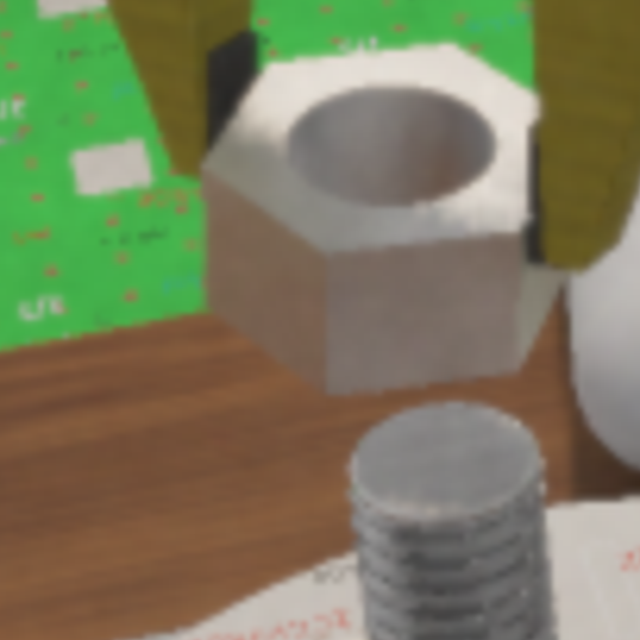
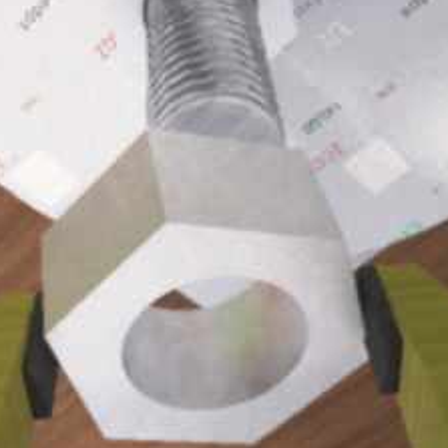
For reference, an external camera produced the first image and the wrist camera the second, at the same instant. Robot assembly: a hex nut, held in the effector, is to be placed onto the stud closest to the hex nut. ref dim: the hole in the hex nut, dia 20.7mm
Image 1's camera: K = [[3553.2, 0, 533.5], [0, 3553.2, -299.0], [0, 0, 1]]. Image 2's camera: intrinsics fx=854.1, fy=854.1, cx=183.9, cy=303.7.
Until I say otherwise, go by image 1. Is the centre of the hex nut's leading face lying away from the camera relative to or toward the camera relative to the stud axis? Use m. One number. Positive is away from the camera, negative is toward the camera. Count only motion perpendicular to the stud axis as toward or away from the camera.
0.003
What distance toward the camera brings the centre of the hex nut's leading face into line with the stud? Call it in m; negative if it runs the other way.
0.003
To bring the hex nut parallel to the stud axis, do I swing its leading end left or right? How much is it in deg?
right, 5°
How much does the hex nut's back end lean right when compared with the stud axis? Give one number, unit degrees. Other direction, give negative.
5
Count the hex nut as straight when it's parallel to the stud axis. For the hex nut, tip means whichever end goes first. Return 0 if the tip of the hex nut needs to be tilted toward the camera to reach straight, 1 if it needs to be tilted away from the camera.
0
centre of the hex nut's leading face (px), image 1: [391, 285]
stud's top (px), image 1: [443, 456]
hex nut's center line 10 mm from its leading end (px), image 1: [391, 203]
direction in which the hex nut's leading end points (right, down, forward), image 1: [-0.02, 0.88, 0.47]
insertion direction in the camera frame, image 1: [0.07, 0.91, 0.42]
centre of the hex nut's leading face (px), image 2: [192, 249]
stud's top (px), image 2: [217, 159]
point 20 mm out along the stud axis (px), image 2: [227, 252]
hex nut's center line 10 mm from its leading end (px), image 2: [205, 304]
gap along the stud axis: 0.019 m
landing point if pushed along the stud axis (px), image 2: [186, 160]
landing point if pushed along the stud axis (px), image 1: [408, 444]
